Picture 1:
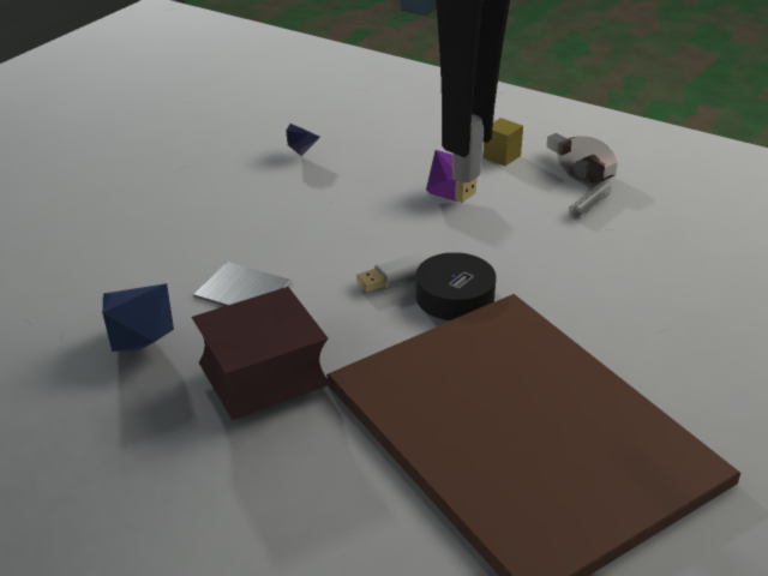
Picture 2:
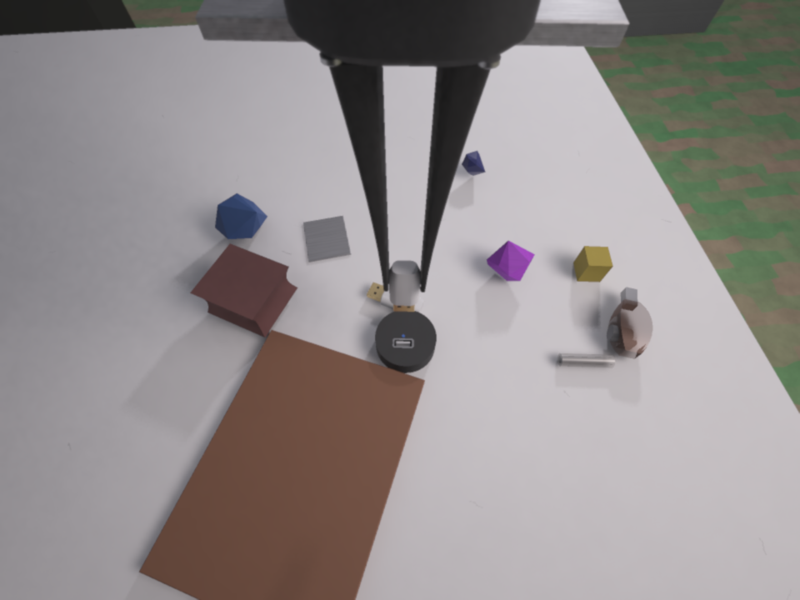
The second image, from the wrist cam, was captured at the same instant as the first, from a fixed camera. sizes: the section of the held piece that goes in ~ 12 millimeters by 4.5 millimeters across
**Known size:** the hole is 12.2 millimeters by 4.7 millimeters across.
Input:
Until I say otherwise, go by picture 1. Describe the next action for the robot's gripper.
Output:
It's lined up and straight, so push it straight in.

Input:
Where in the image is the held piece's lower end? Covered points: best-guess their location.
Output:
(465, 196)

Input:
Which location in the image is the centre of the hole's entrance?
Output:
(461, 280)

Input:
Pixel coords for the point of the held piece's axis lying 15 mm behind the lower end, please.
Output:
(466, 170)

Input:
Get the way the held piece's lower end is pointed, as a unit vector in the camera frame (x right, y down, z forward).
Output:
[0.01, 0.80, 0.60]

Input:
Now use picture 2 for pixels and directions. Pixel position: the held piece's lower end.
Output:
(404, 308)

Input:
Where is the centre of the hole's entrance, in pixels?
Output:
(403, 343)

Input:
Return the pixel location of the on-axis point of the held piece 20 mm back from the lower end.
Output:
(404, 290)

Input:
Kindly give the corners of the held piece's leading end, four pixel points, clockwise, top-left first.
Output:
(393, 304), (414, 304), (414, 311), (393, 311)

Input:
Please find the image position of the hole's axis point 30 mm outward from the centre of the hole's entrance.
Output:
(403, 324)

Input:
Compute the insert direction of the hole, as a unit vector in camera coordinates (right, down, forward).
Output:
[0.00, 0.49, 0.87]

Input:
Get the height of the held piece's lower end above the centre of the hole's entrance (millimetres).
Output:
51

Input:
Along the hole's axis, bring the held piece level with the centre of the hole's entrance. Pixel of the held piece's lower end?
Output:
(403, 343)

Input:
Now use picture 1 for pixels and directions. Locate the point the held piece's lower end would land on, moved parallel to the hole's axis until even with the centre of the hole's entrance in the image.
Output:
(461, 280)

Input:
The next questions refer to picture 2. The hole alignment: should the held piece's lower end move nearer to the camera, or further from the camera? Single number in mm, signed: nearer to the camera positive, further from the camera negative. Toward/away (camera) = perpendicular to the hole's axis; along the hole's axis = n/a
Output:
0
